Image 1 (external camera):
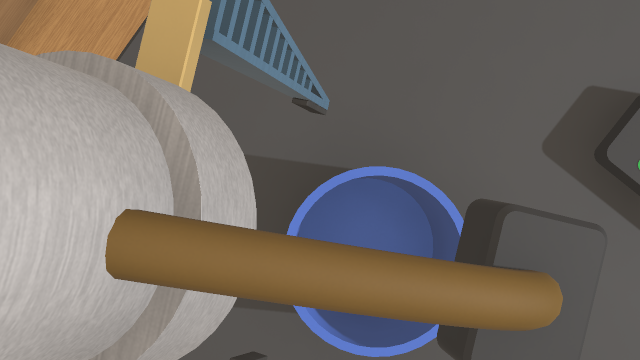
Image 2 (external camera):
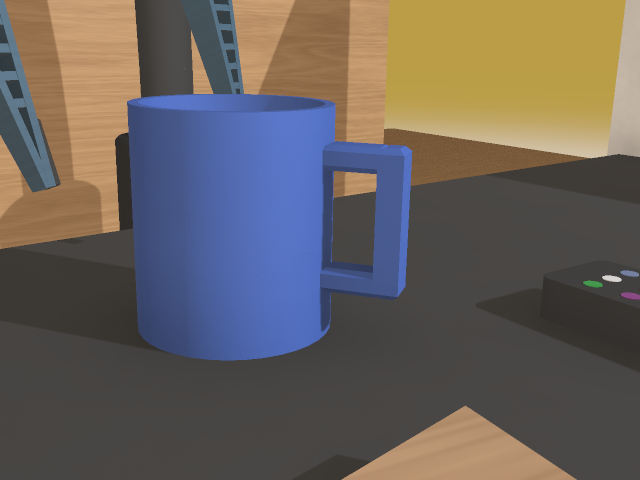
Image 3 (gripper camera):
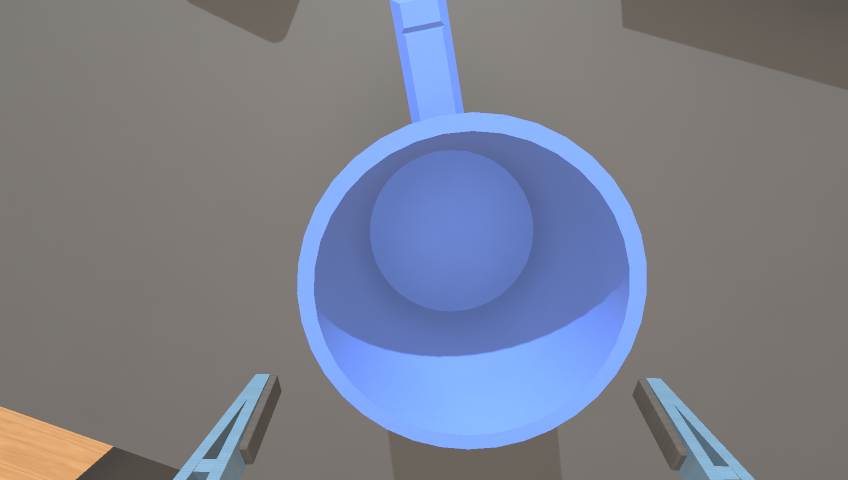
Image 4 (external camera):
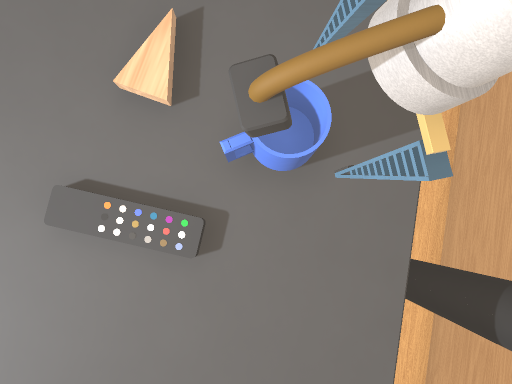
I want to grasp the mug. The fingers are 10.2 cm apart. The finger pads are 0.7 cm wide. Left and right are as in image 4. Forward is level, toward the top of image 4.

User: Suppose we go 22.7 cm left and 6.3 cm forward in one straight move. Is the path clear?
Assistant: No
